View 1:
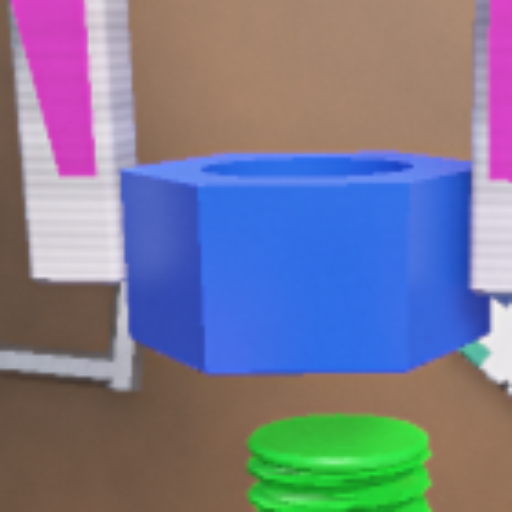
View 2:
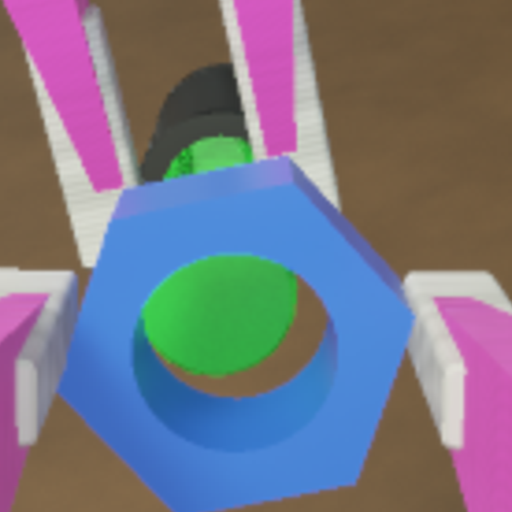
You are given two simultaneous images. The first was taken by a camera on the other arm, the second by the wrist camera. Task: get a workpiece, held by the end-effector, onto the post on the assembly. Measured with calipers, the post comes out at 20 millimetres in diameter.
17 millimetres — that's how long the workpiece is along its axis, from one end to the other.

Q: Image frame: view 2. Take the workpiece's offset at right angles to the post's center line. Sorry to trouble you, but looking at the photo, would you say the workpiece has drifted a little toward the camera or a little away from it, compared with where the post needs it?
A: toward
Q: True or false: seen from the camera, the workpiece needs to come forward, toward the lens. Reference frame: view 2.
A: False
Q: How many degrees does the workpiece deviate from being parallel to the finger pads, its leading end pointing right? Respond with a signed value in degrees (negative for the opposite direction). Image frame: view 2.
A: 0
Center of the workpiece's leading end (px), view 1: [309, 338]
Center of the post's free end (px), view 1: [337, 434]
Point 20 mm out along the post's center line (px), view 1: [336, 242]
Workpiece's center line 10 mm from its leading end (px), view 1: [308, 239]
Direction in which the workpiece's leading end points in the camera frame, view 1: [0.01, 0.94, 0.35]
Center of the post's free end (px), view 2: [215, 300]
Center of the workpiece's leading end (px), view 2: [235, 309]
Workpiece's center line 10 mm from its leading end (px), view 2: [235, 334]
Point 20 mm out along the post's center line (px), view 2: [212, 352]
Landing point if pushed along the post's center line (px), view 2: [236, 284]
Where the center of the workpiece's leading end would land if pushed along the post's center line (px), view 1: [311, 438]
